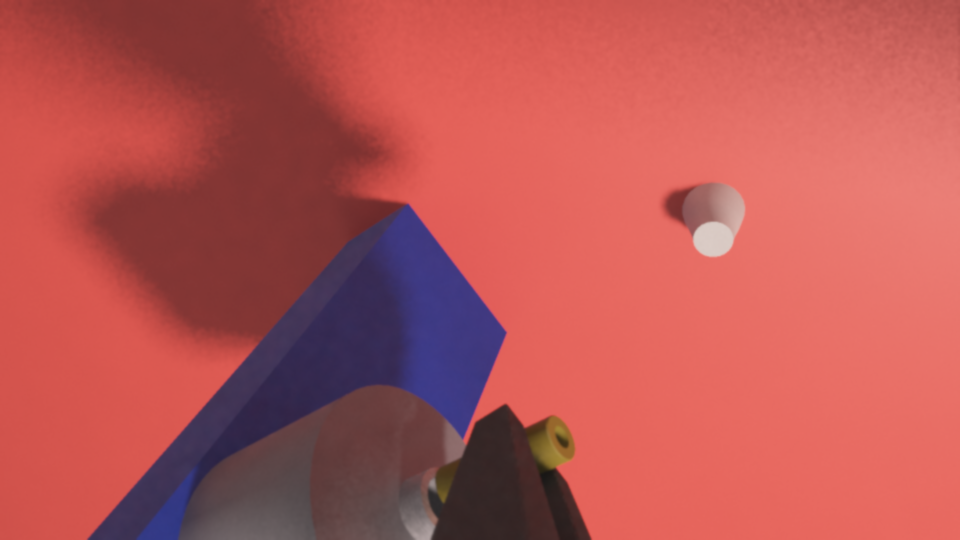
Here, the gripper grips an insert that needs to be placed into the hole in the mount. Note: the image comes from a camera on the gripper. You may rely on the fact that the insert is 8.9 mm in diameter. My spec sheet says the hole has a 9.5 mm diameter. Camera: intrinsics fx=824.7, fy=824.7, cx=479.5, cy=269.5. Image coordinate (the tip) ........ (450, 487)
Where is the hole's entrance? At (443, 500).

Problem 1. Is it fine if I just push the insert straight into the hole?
No. Move the insert 1.9 mm toward the bottom of the picture and 3.1 mm toward the viewer. Then guide it straight in.
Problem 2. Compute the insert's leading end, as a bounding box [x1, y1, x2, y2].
[435, 466, 464, 509]
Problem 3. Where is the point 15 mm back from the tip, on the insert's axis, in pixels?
(508, 461)
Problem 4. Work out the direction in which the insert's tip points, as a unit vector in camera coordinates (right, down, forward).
[-0.76, 0.46, 0.46]
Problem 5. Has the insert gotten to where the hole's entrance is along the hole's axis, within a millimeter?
yes
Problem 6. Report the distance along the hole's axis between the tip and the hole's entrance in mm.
0.3 mm
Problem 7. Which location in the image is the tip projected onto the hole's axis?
(444, 500)
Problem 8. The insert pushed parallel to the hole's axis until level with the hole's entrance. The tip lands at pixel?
(449, 488)
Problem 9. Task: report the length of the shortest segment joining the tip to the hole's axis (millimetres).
3.6 mm
